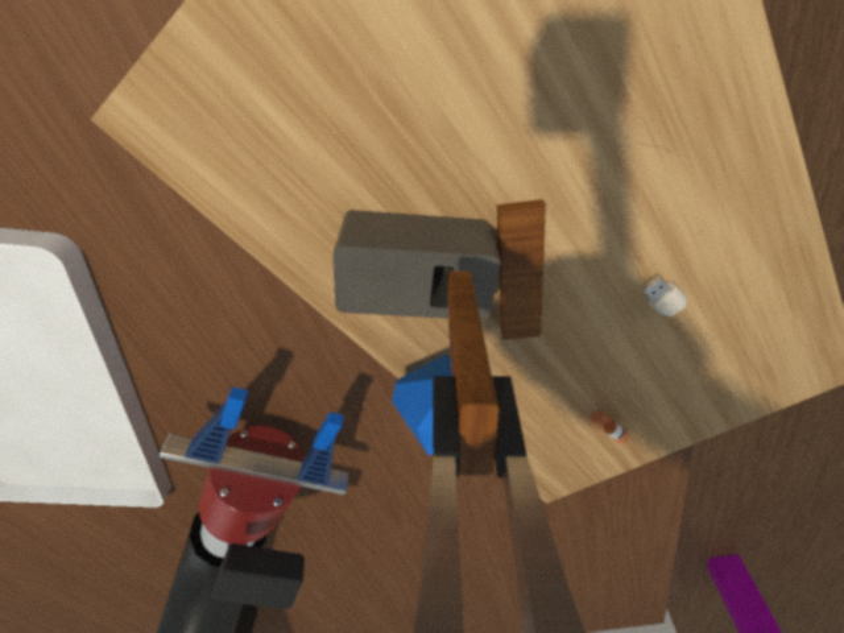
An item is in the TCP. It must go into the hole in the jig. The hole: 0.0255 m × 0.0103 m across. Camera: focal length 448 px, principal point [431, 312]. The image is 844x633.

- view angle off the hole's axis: 34°
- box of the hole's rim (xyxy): [429, 265, 454, 308]
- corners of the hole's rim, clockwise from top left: [433, 265], [454, 266], [448, 308], [429, 307]
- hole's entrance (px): [441, 287]
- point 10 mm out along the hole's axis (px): [442, 299]
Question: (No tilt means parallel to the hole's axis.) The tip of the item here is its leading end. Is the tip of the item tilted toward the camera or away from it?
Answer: away
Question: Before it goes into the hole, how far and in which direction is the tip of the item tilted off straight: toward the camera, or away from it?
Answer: 10° away from the camera
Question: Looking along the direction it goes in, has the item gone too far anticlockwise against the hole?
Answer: Yes
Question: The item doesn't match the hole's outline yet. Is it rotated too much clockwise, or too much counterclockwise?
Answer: It's rotated too much counterclockwise.
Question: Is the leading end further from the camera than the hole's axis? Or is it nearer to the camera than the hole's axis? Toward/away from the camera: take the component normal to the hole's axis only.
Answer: nearer
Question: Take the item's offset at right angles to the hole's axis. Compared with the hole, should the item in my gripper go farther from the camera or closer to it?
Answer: It should go farther from the camera.
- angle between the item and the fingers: 8°
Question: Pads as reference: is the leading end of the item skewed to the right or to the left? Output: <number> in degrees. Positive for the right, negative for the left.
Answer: 0
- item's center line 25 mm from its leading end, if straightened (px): [464, 332]
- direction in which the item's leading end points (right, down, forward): [0.00, -0.46, 0.89]
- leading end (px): [459, 296]
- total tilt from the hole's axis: 10°
